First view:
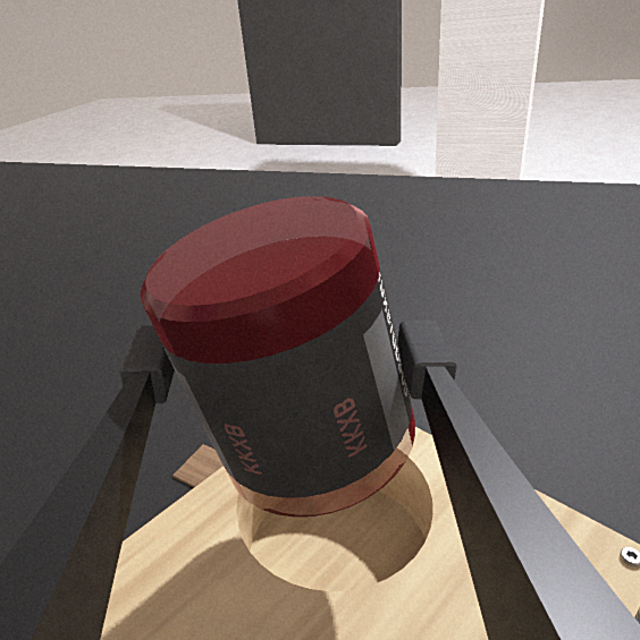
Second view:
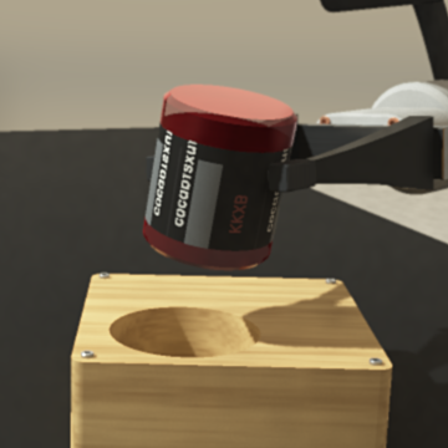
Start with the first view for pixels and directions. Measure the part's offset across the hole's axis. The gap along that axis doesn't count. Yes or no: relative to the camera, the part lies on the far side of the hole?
No

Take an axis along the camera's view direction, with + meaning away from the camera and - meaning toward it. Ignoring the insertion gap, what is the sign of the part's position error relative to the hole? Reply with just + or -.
-

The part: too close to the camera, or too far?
Too close

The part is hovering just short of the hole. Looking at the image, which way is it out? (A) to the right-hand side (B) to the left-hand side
B

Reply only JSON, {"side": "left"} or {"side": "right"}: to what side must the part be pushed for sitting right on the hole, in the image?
{"side": "right"}

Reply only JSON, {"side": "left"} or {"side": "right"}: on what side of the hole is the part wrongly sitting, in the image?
{"side": "left"}

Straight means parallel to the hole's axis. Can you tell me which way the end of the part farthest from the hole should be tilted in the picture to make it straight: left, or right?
Right
